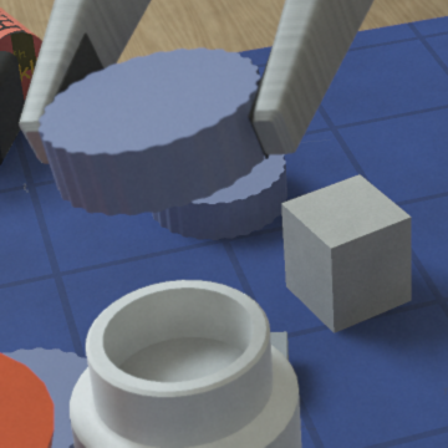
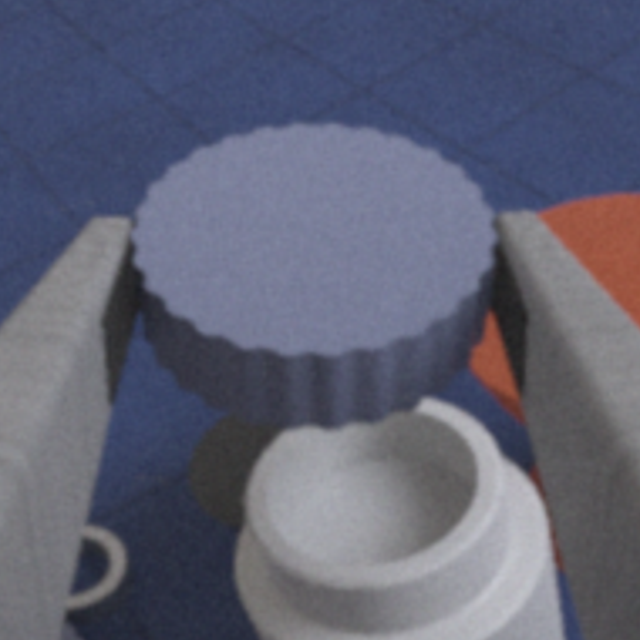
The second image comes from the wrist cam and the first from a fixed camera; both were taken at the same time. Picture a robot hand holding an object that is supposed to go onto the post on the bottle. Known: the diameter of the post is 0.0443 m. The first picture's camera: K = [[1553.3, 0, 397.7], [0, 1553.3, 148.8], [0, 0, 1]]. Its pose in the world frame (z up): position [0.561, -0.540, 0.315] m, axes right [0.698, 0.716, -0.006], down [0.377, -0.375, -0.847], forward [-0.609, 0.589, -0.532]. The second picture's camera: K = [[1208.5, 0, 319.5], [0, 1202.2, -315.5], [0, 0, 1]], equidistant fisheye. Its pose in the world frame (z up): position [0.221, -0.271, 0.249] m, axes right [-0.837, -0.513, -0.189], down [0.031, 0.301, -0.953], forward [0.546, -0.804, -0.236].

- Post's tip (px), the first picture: (178, 333)
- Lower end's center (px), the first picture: (166, 157)
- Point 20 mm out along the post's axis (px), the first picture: (171, 266)
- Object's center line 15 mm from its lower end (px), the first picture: (149, 98)
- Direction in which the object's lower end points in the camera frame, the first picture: [0.18, 0.87, 0.47]
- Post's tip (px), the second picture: (371, 483)
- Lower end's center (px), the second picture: (314, 302)
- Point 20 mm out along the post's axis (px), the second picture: (351, 412)
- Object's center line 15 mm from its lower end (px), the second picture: (313, 227)
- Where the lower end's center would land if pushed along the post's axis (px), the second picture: (370, 495)
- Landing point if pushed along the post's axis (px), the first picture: (183, 326)

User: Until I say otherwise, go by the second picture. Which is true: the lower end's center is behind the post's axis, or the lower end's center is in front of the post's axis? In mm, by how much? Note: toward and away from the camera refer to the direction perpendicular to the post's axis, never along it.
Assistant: In front, 2.7 mm

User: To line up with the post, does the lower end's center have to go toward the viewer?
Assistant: No

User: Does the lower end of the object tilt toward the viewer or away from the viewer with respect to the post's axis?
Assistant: Away

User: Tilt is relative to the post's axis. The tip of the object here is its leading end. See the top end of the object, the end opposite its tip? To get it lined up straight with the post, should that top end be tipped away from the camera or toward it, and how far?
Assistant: Away from the camera, 3.2 degrees.

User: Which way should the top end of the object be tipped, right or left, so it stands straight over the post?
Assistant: It should be tipped left.

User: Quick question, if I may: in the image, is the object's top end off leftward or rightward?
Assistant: It is off 10.1° rightward.

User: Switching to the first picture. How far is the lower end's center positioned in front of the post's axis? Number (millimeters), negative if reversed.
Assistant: -2.4

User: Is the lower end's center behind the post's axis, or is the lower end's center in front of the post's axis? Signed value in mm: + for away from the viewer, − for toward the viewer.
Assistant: +2.4
